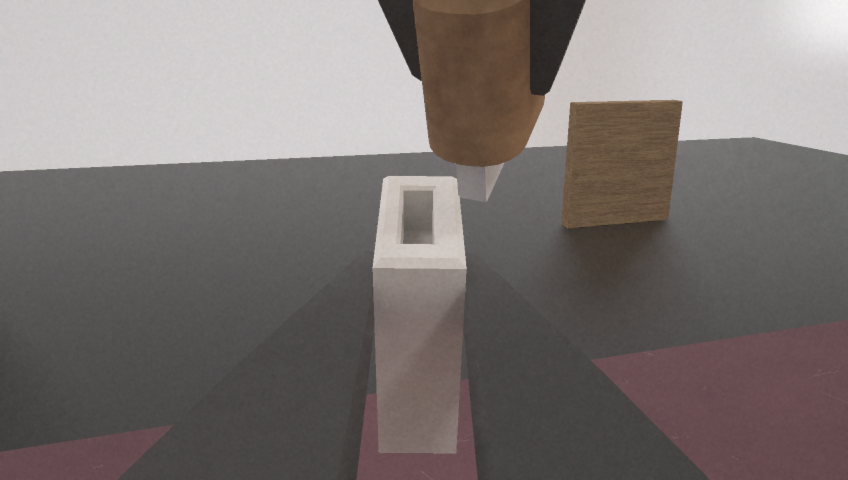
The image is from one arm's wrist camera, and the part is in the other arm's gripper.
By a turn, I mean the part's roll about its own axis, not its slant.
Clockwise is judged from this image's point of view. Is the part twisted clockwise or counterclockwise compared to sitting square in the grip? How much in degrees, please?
0 deg
